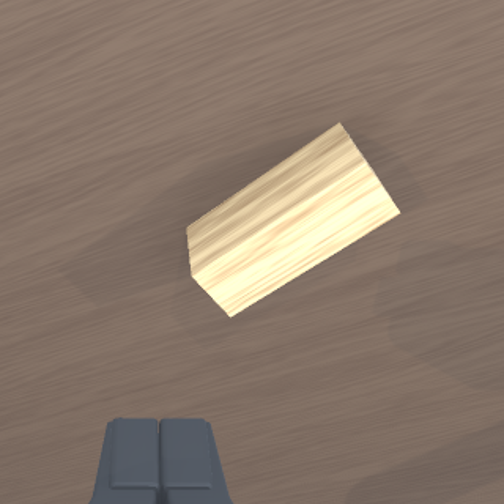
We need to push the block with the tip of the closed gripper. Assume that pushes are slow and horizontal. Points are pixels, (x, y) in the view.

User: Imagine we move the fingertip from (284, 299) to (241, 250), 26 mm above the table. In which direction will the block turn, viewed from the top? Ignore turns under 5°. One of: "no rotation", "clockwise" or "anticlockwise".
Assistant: clockwise
